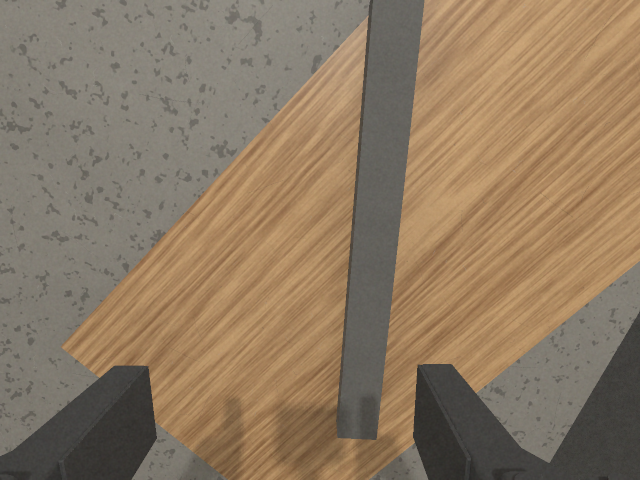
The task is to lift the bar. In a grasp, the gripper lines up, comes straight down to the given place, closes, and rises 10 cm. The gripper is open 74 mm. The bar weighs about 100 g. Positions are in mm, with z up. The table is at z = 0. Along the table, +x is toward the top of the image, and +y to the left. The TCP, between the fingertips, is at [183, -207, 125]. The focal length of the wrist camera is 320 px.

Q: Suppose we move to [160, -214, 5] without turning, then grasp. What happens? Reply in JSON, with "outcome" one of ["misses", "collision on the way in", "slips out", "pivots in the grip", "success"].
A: {"outcome": "collision on the way in"}

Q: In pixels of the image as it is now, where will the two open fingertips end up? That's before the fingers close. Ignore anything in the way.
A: [259, 308] and [370, 308]

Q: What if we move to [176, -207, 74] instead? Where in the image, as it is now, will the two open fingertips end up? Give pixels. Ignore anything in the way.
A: [213, 336] and [380, 335]

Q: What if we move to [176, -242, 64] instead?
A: [293, 326] and [449, 326]
